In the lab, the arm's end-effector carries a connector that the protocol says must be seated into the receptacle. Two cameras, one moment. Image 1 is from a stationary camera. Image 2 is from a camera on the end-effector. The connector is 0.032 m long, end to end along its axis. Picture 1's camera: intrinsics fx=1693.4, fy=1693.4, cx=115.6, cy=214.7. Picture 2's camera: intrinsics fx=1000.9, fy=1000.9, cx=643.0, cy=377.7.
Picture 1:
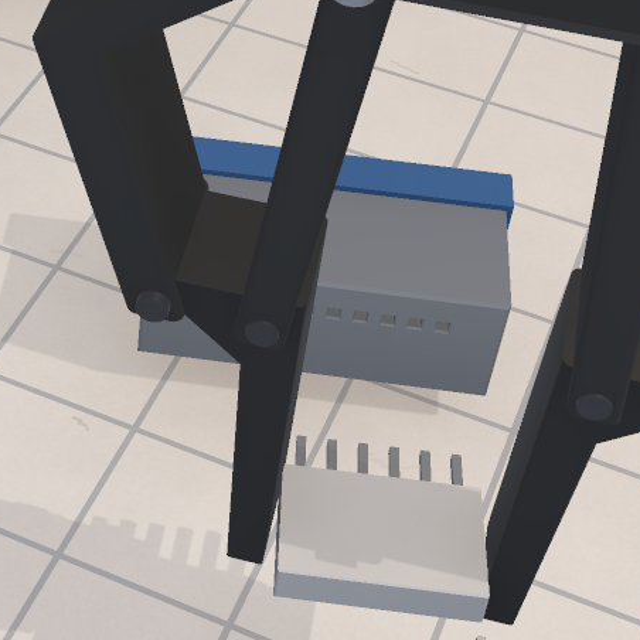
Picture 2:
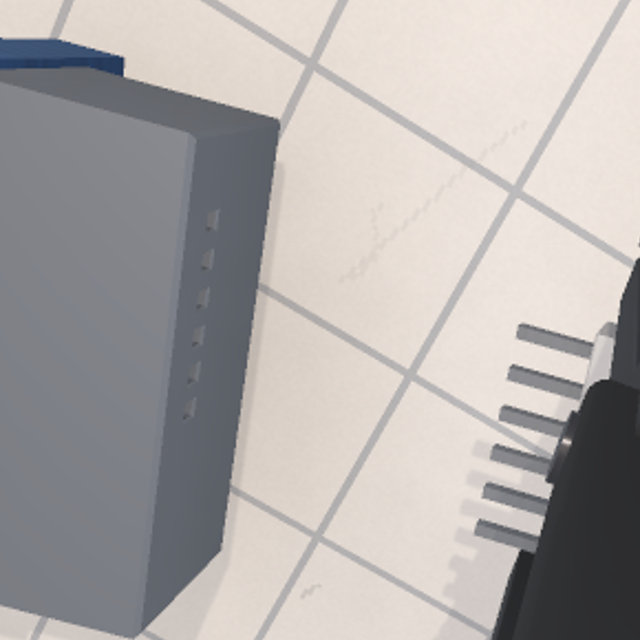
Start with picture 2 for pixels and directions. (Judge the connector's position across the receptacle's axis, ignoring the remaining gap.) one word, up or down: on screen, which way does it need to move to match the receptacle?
up
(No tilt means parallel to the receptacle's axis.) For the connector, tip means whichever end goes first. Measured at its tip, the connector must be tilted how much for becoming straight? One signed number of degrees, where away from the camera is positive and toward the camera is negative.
-5°
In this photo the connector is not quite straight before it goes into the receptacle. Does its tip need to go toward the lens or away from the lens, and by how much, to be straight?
Toward the lens, 5°
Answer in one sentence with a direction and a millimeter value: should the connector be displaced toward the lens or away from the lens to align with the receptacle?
It should be displaced 9.6 mm away from the lens.
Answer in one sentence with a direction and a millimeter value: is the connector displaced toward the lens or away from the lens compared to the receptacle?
It is displaced 9.6 mm toward the lens.
